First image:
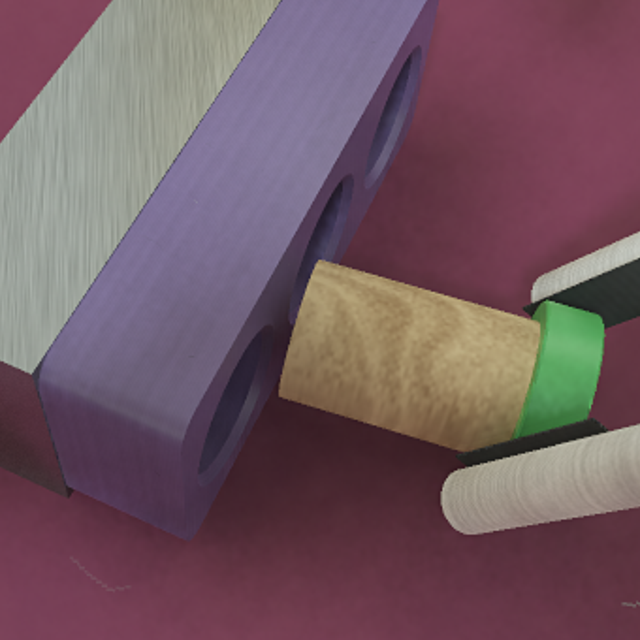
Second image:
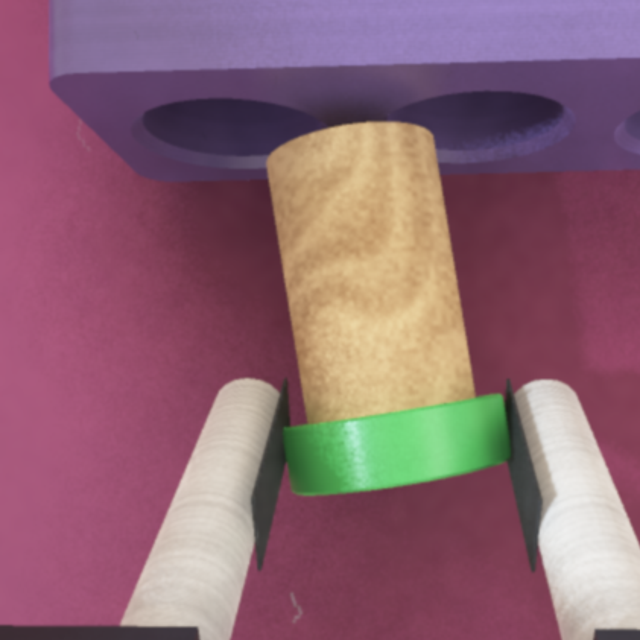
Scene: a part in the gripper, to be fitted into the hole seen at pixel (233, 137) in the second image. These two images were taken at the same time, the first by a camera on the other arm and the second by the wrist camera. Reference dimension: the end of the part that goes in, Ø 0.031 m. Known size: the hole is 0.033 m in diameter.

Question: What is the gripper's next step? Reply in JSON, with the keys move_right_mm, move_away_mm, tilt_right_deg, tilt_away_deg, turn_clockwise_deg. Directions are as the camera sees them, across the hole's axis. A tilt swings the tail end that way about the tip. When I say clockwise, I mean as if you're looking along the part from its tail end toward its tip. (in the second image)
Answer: {"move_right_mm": -21.4, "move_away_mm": 5.1, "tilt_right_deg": -8, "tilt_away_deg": -1, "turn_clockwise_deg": 0}
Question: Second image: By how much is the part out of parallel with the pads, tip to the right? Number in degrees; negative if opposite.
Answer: -9
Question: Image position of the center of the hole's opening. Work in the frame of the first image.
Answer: (237, 405)
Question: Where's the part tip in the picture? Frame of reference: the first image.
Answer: (299, 328)
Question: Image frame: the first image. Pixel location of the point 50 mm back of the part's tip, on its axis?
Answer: (525, 394)
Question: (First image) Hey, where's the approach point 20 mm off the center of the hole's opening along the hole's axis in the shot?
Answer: (324, 443)
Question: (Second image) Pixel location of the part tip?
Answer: (350, 153)
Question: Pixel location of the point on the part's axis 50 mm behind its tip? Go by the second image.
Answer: (393, 422)
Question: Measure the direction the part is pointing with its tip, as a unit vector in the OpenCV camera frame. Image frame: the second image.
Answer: [-0.16, -0.99, 0.02]
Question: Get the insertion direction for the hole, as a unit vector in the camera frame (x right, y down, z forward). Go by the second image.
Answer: [-0.02, -1.00, 0.04]
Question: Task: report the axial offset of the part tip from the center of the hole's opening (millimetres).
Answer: 4.5 mm
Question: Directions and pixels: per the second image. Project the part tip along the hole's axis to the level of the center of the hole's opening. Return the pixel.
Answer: (349, 129)
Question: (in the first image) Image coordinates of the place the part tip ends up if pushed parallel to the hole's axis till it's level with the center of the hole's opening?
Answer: (280, 320)
